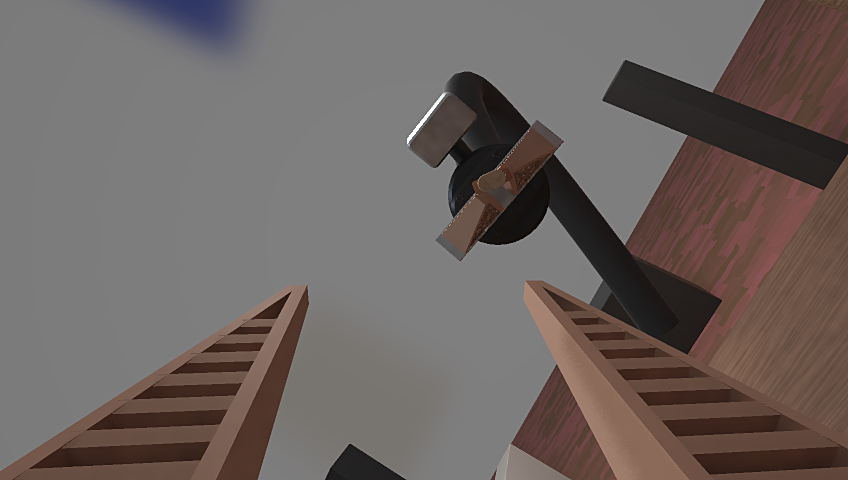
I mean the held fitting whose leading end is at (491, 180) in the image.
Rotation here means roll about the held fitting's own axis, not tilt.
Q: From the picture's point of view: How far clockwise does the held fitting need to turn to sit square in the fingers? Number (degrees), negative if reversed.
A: -27
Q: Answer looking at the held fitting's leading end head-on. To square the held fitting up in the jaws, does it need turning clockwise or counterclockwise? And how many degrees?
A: 27° counterclockwise
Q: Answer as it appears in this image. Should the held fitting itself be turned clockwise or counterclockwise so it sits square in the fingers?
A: Counterclockwise
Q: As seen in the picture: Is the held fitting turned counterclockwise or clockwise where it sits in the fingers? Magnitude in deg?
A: 27° clockwise
